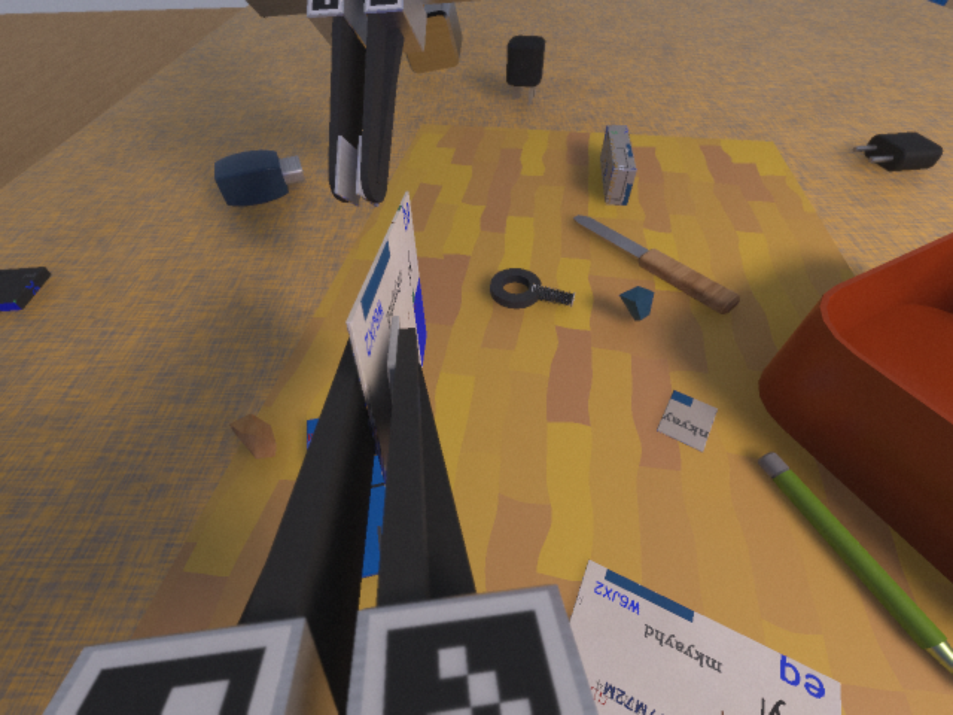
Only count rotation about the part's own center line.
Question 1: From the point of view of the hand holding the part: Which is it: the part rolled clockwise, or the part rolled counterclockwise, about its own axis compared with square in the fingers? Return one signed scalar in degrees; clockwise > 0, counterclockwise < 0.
-2
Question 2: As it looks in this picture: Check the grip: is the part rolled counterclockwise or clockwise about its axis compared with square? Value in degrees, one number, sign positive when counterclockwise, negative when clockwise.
+2
